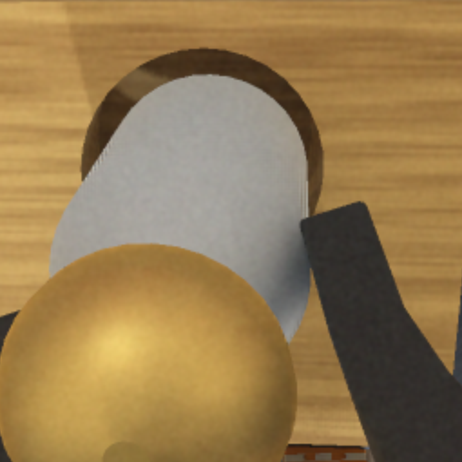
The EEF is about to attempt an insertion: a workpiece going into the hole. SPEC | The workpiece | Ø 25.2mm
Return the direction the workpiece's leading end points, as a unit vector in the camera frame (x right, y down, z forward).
[0.16, -0.35, 0.92]

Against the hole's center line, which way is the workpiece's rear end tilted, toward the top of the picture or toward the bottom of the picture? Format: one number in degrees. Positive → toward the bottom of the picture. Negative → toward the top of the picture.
1

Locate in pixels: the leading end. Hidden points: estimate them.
(206, 173)

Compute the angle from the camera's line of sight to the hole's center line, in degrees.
13

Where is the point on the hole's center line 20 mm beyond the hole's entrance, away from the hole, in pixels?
(197, 211)

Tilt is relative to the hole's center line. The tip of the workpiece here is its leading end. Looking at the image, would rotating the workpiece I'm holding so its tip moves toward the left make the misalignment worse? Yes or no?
No

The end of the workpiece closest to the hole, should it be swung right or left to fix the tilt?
It should be swung left.

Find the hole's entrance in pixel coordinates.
(201, 170)

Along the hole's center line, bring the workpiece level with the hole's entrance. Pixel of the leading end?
(206, 171)

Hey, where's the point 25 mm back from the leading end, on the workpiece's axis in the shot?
(190, 230)

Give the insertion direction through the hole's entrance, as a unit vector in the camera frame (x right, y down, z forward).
[0.11, -0.34, 0.94]

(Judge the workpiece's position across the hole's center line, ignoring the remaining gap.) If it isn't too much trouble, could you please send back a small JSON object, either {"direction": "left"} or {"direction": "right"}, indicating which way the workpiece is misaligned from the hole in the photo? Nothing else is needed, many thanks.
{"direction": "right"}

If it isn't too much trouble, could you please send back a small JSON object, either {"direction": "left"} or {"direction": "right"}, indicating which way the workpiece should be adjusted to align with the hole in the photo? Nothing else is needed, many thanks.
{"direction": "left"}

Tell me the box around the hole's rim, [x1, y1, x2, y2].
[81, 49, 323, 284]

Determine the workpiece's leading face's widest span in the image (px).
190

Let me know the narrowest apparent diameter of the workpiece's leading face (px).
184

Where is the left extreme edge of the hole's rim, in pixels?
(81, 167)
